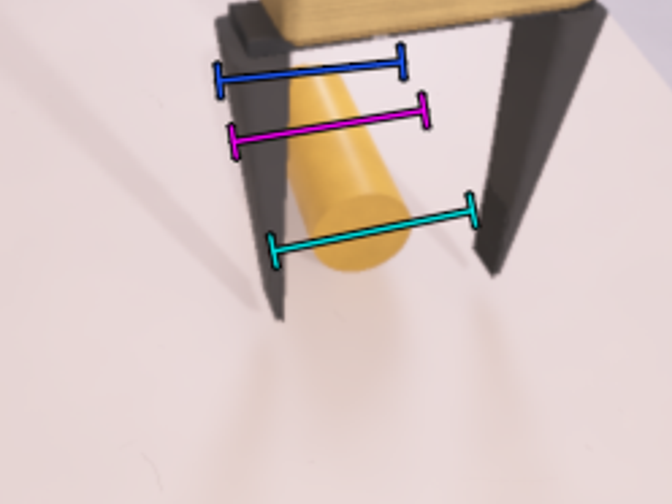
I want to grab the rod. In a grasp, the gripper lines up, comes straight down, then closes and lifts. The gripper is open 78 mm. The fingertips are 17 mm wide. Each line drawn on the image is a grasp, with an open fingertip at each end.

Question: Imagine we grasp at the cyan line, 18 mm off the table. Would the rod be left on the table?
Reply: No
